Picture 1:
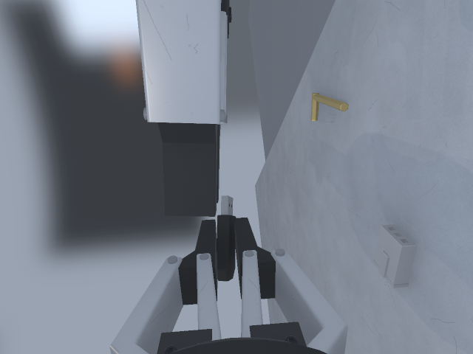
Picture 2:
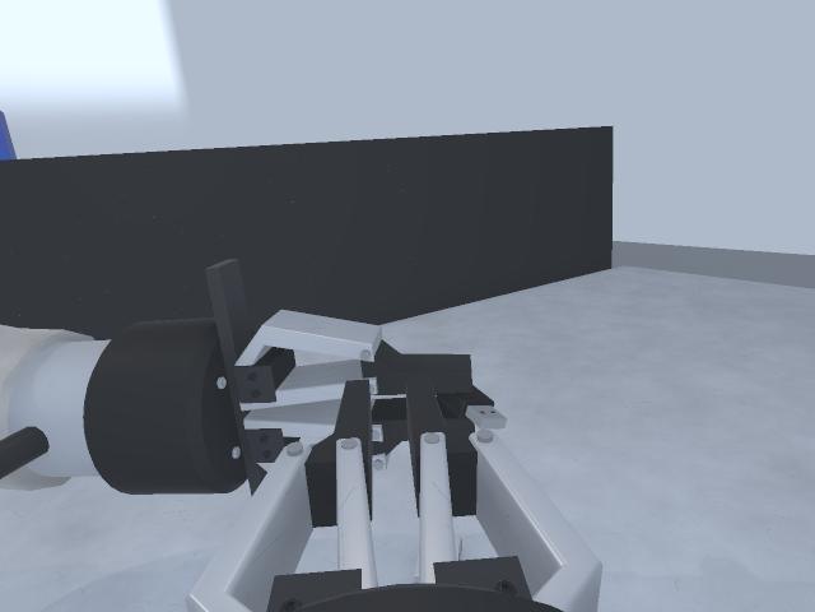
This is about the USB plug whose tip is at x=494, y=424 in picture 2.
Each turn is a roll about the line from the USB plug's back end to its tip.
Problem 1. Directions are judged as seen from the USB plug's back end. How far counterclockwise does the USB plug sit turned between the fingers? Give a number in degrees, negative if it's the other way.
+17

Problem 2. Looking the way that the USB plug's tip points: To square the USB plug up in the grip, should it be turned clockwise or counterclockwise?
Clockwise

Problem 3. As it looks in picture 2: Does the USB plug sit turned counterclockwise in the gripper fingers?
No

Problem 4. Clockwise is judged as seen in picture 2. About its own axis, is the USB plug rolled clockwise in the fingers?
Yes

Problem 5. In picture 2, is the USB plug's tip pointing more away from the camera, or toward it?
Toward
